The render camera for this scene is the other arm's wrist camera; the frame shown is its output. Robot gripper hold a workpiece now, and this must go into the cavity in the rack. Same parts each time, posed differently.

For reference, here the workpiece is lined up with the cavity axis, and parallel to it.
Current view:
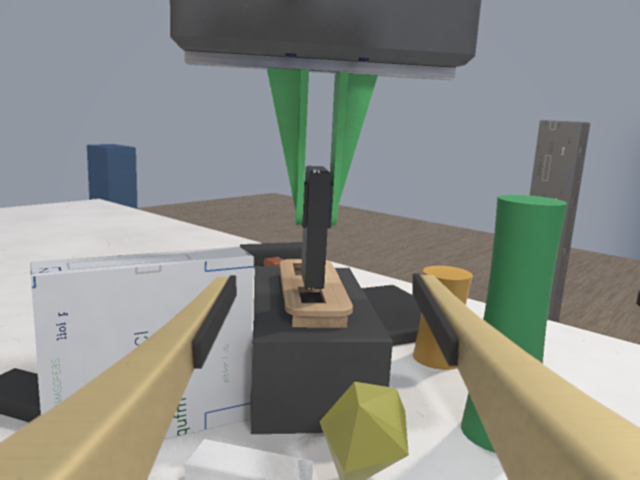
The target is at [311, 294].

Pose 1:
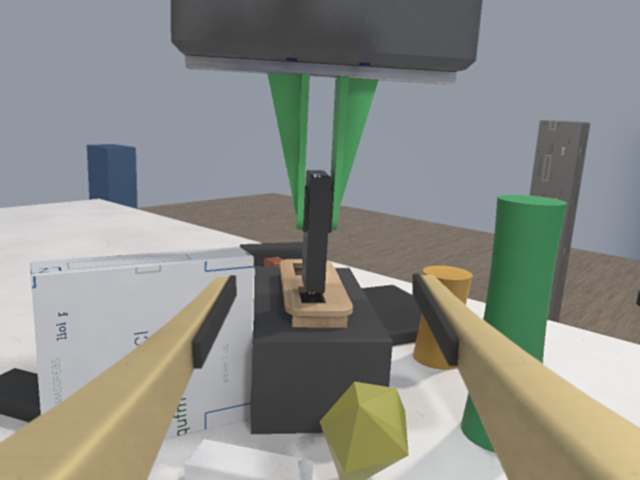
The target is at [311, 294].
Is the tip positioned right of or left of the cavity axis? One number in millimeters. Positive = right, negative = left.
0
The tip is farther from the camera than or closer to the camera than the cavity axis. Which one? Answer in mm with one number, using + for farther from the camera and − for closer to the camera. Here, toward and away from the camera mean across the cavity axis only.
-1
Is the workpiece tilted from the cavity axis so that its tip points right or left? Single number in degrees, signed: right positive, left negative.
0.0
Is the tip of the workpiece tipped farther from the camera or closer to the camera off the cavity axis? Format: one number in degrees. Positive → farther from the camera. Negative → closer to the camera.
0.2
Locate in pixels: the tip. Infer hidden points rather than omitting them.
[312, 286]
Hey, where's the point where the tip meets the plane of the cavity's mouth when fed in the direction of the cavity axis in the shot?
[312, 295]

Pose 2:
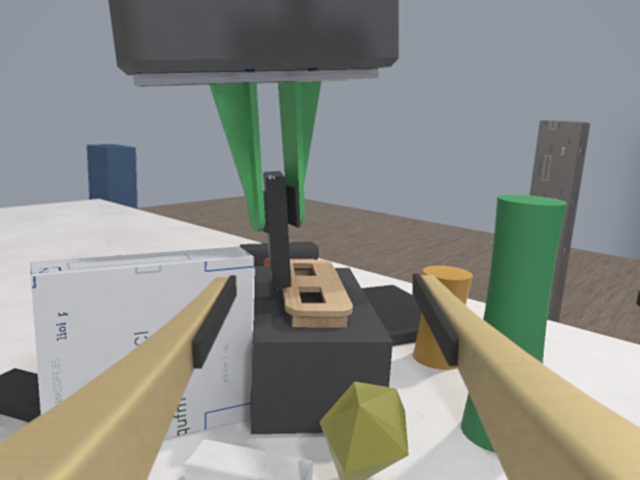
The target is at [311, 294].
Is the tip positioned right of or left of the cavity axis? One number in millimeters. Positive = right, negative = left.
-18
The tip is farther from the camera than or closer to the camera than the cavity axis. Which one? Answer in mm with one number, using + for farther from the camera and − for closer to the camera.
16
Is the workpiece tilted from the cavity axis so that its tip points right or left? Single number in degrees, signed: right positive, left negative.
5.3
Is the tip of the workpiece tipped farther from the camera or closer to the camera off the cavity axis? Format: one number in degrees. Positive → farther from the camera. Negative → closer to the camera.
1.5
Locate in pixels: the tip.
[280, 281]
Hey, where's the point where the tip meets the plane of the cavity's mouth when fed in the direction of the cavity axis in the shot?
[280, 284]

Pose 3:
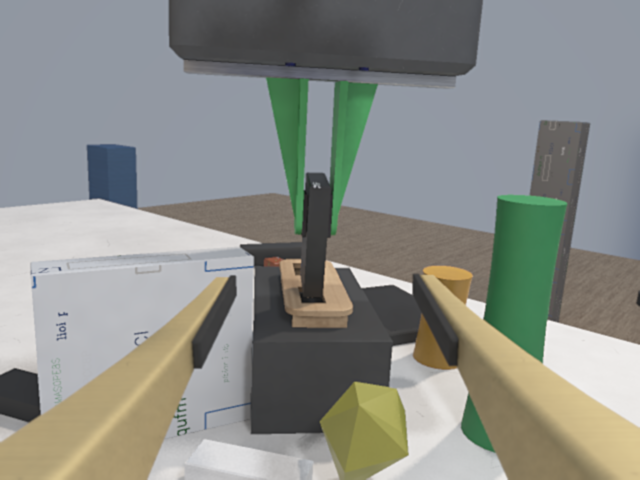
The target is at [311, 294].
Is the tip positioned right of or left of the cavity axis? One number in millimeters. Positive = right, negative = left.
0
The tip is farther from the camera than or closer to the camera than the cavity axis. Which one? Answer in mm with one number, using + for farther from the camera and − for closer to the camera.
2
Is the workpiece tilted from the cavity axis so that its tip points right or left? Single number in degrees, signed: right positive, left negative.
-0.8
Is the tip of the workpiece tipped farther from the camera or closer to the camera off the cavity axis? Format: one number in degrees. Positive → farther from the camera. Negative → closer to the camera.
9.2
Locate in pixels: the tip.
[311, 287]
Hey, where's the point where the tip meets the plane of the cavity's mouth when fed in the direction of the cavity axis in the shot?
[310, 293]

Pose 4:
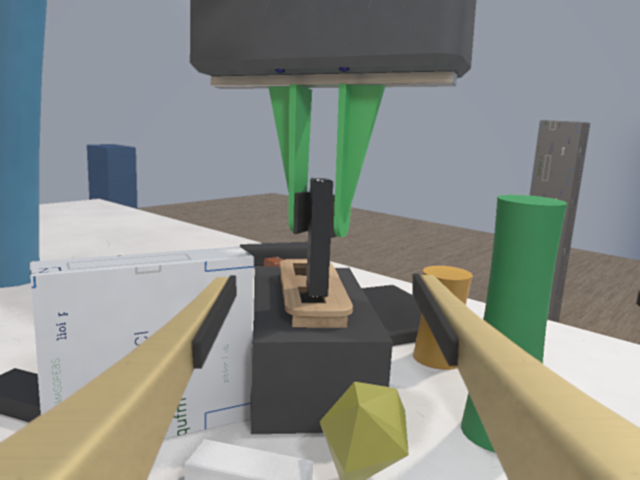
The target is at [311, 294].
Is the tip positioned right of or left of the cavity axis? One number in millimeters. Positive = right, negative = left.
3
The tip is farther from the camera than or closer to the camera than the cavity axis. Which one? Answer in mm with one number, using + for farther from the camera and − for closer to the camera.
2
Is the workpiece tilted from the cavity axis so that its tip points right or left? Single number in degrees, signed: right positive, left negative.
0.5
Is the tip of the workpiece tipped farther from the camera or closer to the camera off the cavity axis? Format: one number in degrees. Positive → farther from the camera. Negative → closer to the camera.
-4.8
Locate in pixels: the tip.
[316, 291]
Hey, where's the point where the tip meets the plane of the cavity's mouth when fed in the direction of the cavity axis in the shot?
[316, 293]

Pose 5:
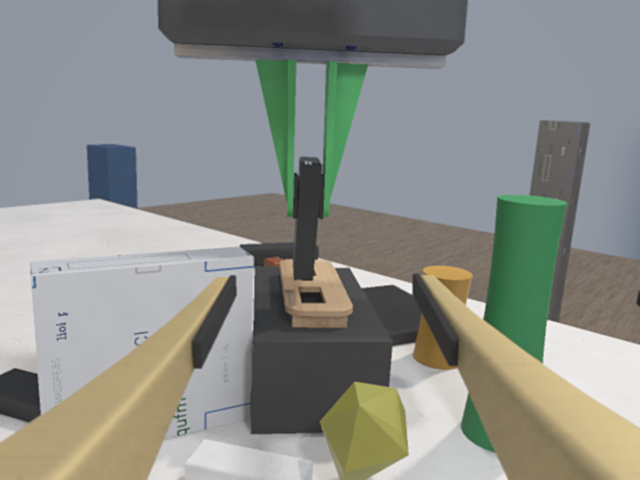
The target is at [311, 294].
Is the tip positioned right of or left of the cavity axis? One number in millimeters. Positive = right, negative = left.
-6
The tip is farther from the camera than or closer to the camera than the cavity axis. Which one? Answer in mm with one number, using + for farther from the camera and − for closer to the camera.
1
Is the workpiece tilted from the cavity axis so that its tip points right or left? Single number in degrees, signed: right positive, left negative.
-1.5
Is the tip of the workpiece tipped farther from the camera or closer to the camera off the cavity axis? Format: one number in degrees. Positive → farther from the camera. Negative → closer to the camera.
2.1
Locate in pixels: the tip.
[302, 273]
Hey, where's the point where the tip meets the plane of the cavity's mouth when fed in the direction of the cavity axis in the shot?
[301, 293]

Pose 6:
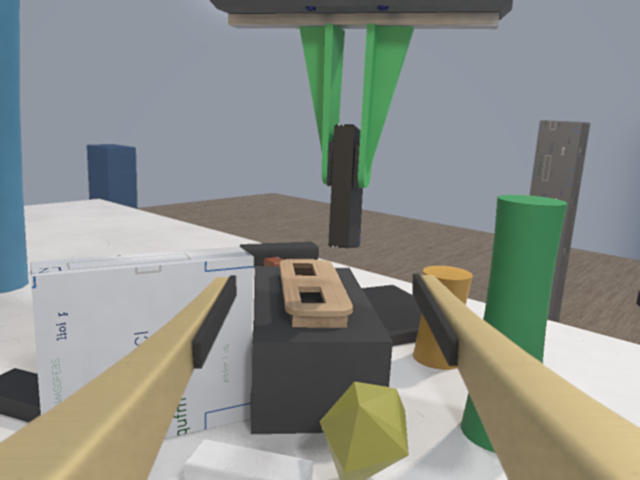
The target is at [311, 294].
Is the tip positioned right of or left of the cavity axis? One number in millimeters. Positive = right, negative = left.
16
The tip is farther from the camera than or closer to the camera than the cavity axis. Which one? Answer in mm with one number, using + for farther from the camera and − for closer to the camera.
-7
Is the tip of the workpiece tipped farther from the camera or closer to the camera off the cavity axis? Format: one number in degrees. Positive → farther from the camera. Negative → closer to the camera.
-12.2
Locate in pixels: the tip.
[344, 247]
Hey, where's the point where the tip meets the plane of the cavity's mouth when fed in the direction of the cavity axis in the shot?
[341, 300]

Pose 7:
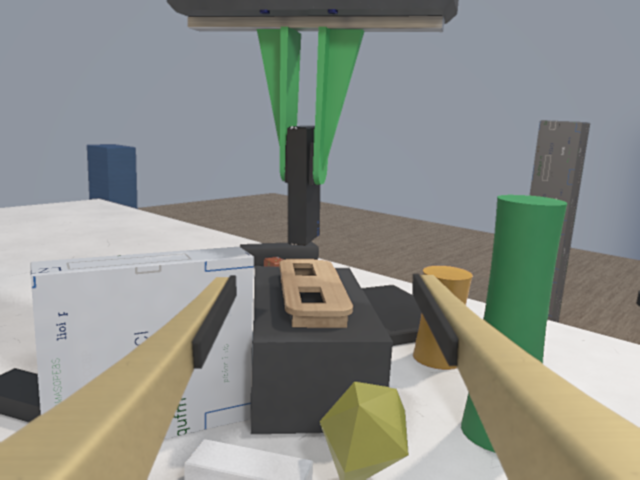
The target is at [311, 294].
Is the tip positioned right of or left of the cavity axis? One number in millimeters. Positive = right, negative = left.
-5
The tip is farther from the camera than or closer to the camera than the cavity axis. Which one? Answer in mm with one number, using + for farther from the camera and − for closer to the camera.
10
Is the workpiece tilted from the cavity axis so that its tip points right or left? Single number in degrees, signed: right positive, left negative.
2.3
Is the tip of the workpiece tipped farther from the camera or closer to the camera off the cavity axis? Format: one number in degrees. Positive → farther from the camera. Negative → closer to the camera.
0.3
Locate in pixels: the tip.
[304, 240]
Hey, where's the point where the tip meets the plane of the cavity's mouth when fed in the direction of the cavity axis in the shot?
[302, 288]
